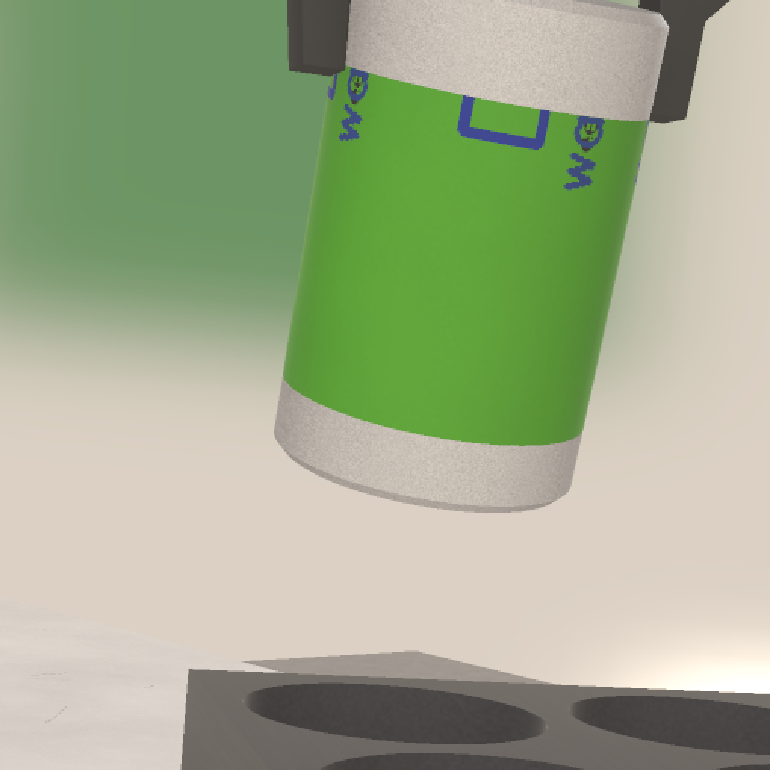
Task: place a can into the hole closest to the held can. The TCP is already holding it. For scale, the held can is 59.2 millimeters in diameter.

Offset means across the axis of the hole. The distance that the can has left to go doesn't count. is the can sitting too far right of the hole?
yes
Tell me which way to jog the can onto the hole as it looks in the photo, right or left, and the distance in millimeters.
Left, 1 millimeter
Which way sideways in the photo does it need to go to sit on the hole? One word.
left
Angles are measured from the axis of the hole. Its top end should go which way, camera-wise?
Away from the camera.
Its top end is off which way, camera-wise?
Toward the camera.
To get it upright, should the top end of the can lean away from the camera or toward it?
away
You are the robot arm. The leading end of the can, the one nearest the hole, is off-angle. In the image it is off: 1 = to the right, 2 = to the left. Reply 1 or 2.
2
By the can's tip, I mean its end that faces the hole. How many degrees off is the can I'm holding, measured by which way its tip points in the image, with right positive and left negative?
-5°
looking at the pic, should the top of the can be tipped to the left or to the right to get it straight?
left
